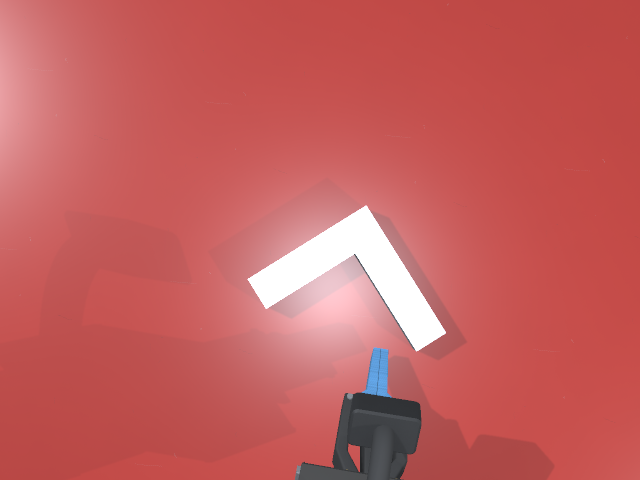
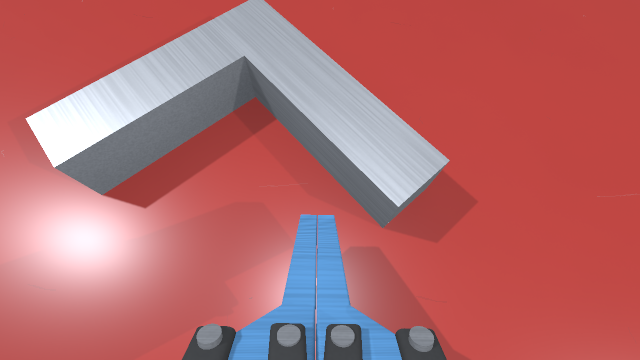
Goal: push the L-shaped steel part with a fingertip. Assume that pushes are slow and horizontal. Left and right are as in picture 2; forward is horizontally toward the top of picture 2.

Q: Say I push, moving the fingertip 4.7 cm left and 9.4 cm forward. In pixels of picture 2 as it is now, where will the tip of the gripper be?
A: [219, 41]

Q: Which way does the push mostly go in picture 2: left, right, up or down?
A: up

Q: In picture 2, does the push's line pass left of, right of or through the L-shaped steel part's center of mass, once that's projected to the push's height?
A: Through it

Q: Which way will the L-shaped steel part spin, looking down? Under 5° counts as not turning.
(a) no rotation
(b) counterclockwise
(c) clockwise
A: a

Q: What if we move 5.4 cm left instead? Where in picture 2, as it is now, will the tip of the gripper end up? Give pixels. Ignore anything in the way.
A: [166, 235]

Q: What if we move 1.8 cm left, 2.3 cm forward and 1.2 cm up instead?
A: [265, 161]

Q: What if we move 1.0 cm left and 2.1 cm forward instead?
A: [290, 181]
